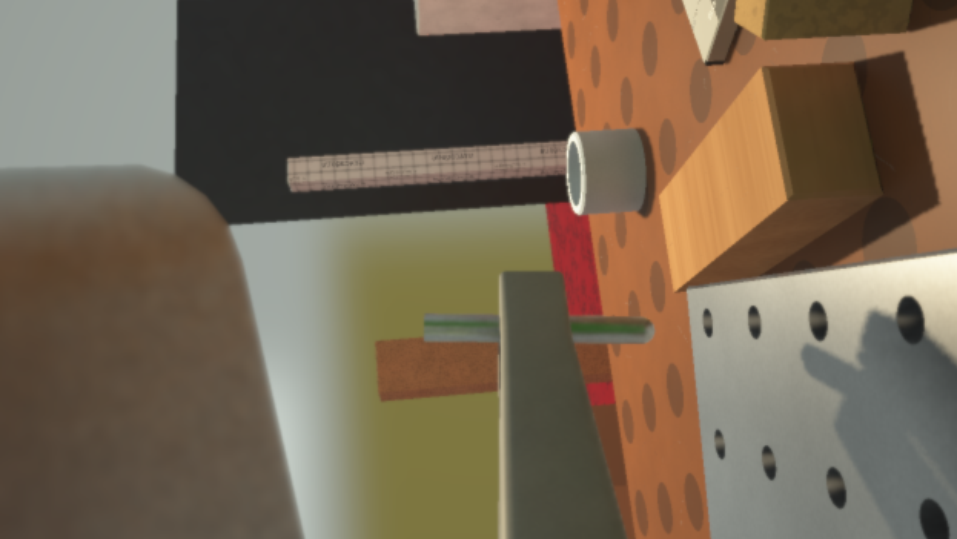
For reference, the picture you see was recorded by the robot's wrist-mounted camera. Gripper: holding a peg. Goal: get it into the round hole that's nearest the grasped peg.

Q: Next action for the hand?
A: Swing the peg's rear end 5° toward the bottom of the picture and 5° nearer to the camera, pivoting on its tip. Then slide it straight in.
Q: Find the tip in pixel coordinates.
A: [654, 330]
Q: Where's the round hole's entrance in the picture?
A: [754, 322]
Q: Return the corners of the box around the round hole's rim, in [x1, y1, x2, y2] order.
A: [747, 305, 761, 339]
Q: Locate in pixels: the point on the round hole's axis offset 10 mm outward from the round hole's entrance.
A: [702, 326]
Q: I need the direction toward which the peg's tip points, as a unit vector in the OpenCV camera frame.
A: [1.00, 0.01, -0.01]
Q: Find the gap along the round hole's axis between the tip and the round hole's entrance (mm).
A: 19.2
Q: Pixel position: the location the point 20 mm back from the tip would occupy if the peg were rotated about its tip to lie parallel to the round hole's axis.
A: [548, 339]
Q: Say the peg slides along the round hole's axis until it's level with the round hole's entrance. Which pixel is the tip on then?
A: [754, 322]
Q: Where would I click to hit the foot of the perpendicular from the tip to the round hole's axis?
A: [654, 330]
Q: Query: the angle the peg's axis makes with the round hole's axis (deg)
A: 8
